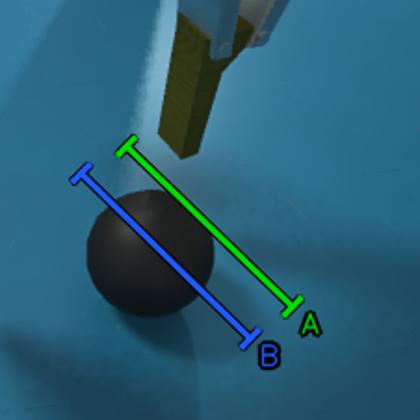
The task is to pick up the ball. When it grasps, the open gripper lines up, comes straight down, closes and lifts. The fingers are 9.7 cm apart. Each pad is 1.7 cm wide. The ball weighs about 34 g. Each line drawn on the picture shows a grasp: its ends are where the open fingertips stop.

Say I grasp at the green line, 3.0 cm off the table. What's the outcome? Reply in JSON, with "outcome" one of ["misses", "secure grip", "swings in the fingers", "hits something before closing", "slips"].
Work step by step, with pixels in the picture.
Open fingertips: [126, 146] and [292, 306]
Way in: clear.
The fingers overlap it by 1.2 cm from their tips.
They meet a corner or a slope.
That's too steep for friction to hold.
Answer: {"outcome": "slips"}
